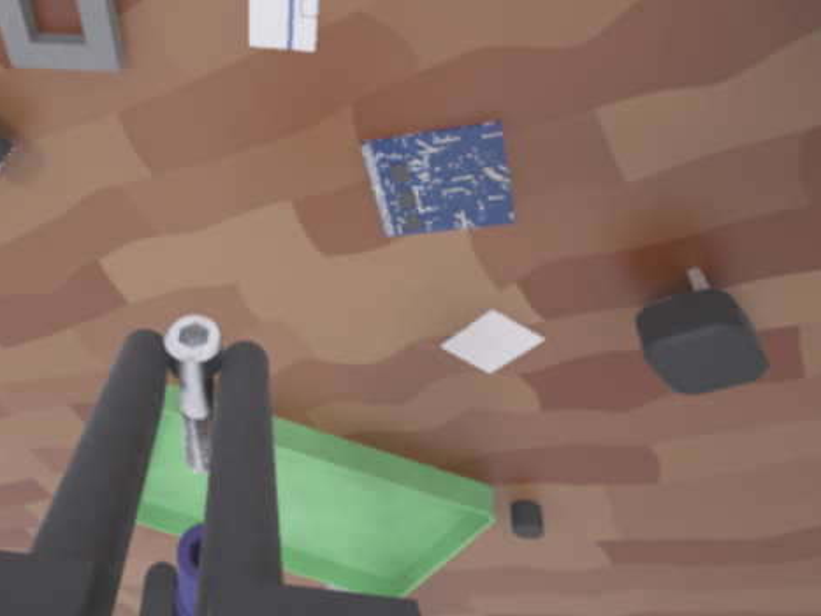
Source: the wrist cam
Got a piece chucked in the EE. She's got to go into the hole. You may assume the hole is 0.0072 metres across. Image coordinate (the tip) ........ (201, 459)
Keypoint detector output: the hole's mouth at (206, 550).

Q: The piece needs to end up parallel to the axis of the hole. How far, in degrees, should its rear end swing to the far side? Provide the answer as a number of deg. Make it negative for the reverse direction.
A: 0.0
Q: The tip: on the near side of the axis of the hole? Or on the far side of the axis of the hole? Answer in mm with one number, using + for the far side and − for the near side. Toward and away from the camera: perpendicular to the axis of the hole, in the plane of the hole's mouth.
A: 0.6
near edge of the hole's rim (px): (207, 567)
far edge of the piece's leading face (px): (200, 445)
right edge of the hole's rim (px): (222, 549)
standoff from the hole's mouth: 37.4 mm
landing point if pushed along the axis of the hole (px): (206, 548)
